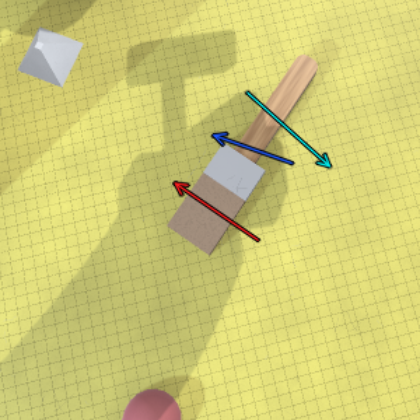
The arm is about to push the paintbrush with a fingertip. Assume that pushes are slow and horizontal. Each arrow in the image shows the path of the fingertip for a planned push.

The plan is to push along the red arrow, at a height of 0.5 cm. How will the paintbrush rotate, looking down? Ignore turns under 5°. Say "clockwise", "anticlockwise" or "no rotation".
clockwise
